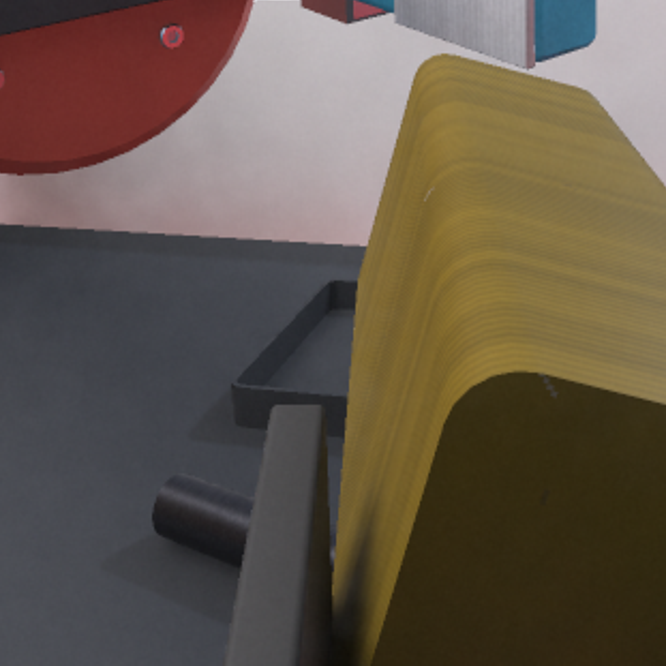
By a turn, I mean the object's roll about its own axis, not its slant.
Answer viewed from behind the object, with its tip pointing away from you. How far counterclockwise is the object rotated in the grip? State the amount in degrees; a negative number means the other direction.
-16
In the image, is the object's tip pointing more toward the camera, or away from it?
away
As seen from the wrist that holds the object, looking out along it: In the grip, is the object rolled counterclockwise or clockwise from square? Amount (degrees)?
clockwise, 16°
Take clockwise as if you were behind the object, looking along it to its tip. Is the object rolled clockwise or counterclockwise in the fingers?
clockwise
